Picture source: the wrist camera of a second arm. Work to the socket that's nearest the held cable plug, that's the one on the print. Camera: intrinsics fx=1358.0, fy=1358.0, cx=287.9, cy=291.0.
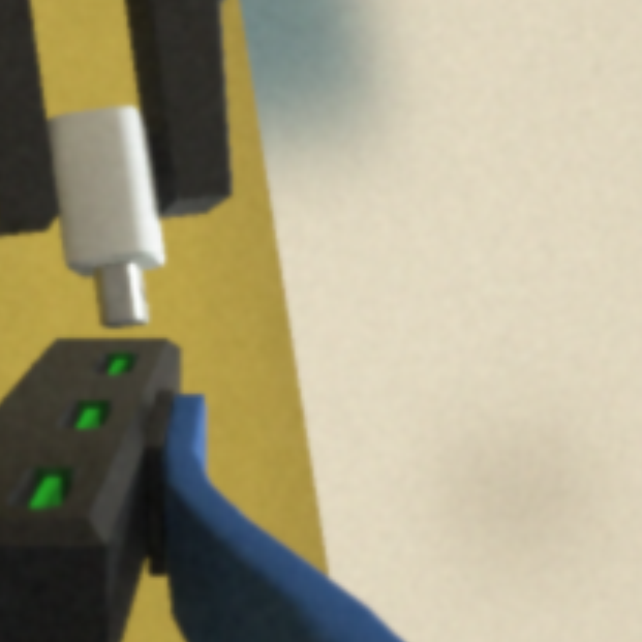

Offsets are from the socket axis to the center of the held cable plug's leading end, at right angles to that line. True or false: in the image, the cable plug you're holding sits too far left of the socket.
False
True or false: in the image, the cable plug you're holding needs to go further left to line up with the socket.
True
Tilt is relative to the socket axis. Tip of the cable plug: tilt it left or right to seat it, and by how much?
Left by 7°
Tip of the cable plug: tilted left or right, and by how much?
Right by 7°
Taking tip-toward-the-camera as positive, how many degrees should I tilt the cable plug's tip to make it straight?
-14 degrees
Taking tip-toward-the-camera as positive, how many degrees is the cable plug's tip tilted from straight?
14 degrees
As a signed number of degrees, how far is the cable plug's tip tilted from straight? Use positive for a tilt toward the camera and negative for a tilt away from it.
+14°
